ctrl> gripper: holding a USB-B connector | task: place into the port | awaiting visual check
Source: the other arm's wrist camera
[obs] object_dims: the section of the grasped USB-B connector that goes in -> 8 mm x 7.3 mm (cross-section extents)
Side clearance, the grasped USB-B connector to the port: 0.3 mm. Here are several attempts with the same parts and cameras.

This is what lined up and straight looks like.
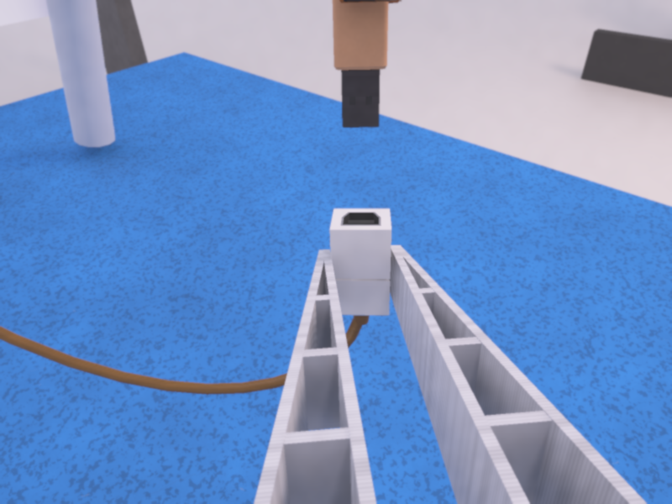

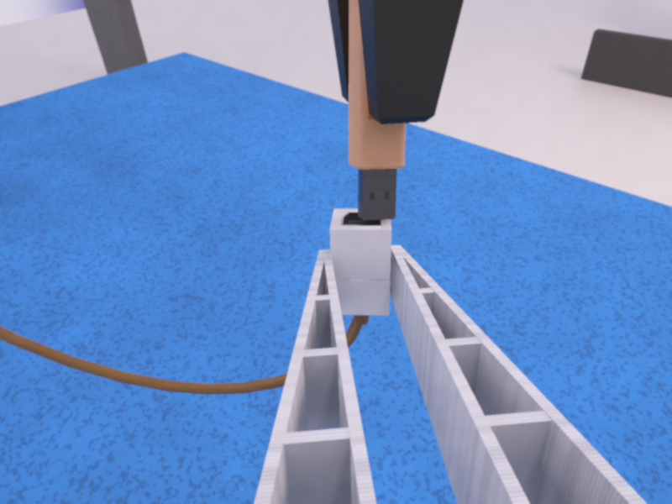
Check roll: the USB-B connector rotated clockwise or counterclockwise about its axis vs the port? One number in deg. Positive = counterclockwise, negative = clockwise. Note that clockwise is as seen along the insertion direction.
16

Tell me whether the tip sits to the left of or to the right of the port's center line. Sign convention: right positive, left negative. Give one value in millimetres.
3.3

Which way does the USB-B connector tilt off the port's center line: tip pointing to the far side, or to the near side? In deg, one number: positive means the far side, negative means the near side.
-10
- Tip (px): [374, 216]
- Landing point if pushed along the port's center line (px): [374, 220]
